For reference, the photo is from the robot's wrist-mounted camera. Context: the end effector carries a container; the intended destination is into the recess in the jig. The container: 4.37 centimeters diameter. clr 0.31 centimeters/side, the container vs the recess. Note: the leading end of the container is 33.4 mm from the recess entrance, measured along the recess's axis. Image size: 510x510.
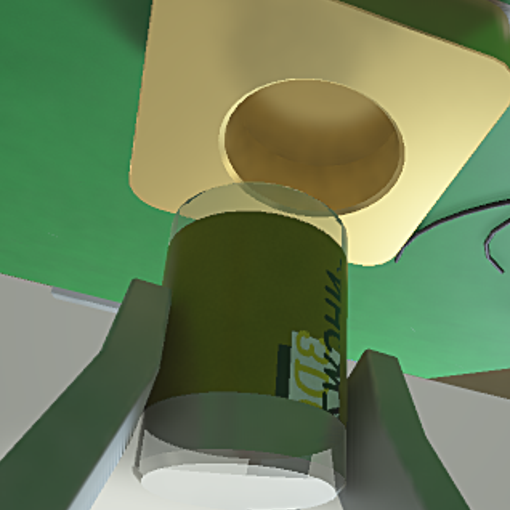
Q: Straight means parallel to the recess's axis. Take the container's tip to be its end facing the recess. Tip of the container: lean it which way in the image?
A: Right
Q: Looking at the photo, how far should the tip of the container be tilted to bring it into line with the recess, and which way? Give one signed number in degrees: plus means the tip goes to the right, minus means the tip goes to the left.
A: 4°
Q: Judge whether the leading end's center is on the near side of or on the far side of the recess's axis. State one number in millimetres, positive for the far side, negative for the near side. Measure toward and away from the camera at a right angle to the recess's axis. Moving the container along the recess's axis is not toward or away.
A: -4.2
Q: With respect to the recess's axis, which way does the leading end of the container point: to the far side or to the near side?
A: near side
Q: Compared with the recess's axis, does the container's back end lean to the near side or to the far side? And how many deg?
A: 3 degrees to the far side
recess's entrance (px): (311, 155)
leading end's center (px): (260, 233)
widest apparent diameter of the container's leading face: 159 px
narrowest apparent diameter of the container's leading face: 92 px
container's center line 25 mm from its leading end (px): (253, 321)
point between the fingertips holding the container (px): (255, 357)
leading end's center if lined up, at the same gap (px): (298, 249)
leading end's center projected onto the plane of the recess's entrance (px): (277, 139)
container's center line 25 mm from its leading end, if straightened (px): (245, 317)
